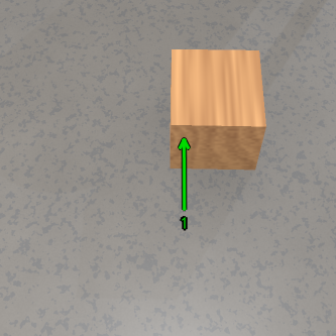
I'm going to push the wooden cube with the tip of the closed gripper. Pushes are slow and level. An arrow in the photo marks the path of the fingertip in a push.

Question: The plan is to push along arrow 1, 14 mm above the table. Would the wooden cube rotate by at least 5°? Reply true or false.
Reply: true
